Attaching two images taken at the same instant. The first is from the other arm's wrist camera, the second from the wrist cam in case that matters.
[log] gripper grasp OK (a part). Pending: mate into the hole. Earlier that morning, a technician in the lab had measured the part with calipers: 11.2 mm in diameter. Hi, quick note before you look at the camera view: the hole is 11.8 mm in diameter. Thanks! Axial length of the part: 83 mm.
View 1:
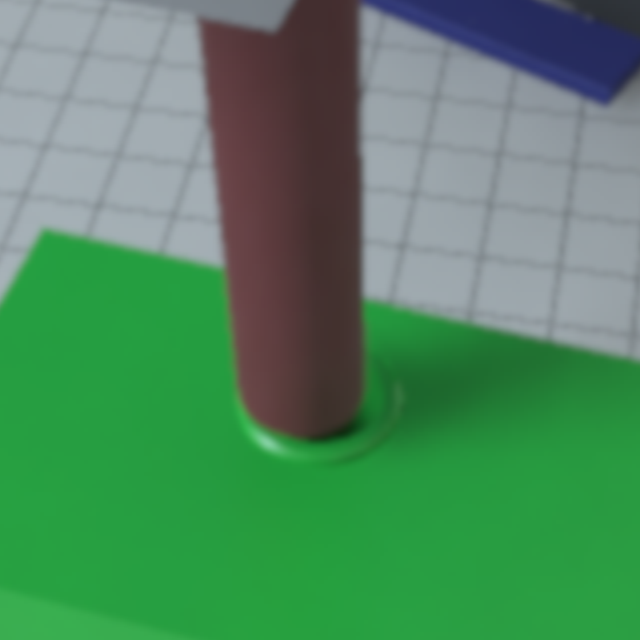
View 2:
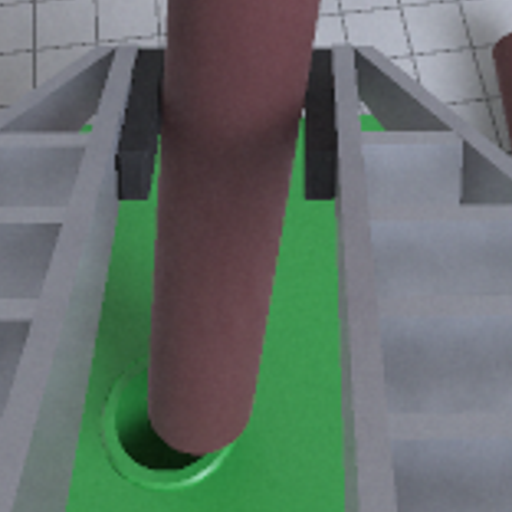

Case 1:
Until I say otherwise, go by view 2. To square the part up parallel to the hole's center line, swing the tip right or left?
right
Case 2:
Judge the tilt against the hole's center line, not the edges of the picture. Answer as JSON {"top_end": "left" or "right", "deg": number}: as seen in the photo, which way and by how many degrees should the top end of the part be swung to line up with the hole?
{"top_end": "left", "deg": 5}
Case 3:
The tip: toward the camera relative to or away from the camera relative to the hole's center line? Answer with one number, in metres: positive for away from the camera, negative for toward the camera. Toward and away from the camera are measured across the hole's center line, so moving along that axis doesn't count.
-0.0010
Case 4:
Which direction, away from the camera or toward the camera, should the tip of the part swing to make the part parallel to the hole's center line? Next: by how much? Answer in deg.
toward, 1°
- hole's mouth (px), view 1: (318, 393)
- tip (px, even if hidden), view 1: (301, 392)
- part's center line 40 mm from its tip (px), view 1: (280, 41)
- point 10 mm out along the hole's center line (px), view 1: (319, 316)
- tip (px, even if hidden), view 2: (200, 403)
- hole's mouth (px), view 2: (169, 414)
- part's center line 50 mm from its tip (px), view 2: (228, 140)
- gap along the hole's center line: 0.0037 m
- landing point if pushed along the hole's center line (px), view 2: (201, 418)
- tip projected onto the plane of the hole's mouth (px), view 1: (301, 419)
